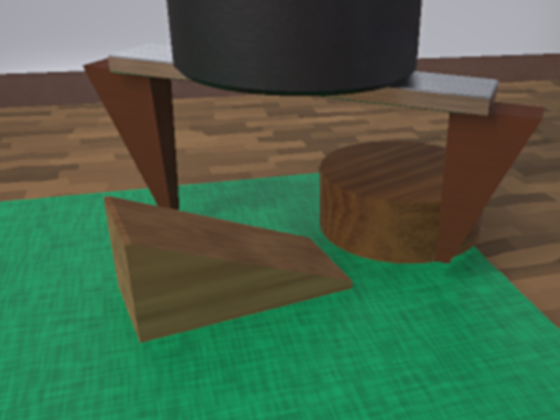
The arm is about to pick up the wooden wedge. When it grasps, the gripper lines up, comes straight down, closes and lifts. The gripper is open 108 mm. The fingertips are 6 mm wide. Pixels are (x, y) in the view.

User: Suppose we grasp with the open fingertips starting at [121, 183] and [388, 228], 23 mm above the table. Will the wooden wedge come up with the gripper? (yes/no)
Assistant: no
